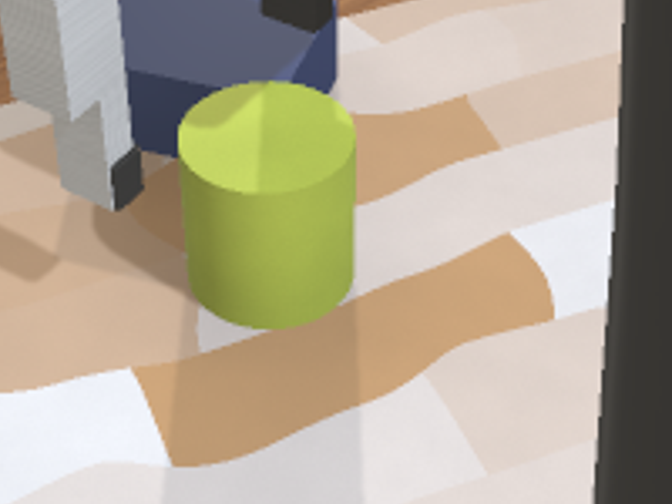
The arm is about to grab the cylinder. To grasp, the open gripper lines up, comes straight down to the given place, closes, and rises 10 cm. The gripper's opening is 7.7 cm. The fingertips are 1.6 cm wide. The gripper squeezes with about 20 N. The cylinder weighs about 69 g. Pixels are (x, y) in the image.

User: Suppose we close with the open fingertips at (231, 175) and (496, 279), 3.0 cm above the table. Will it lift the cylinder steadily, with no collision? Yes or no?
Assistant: No
